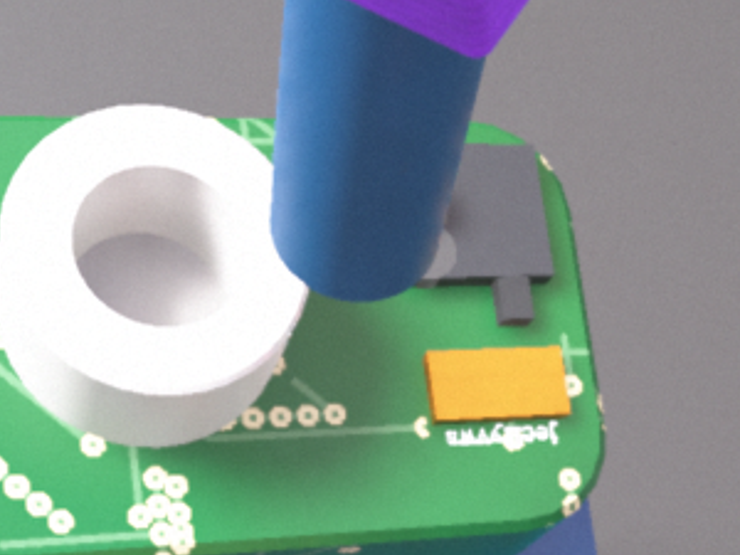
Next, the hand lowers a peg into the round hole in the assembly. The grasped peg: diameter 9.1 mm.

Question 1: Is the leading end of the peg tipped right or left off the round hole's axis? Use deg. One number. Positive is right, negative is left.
9

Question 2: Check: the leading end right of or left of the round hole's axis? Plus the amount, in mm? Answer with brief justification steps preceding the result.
Leading end at [354, 227], round hole at [160, 245]
Gap along the axis ≈ 16.3 mm
Pushed straight in, it lands at [299, 337]
Its miss has a component of 162.2 px right
Scale that way ≈ 16.64 px/mm
Offset = 162.2 / 16.64 = 9.7 mm
So: 9.7 mm right

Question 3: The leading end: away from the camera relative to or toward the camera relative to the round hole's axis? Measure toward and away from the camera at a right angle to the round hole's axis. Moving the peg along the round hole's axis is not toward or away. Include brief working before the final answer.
Leading end at [354, 227], round hole at [160, 245]
Gap along the axis ≈ 16.3 mm
Pushed straight in, it lands at [299, 337]
Its miss has a component of 33.4 px toward the camera
Scale that way ≈ 14.97 px/mm
Offset = 33.4 / 14.97 = 2.2 mm
So: toward

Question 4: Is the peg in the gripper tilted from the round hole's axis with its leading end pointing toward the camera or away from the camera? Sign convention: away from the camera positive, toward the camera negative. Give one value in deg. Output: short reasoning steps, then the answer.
If it were straight, the peg would be seen about 28° from end-on
It's seen about 34° from end-on
Its upper end leans 34 - 28 = 6° away from the camera, so its leading end points toward the camera
So: -6
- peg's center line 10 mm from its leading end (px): [374, 108]
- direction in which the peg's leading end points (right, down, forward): [-0.17, 0.34, 0.92]
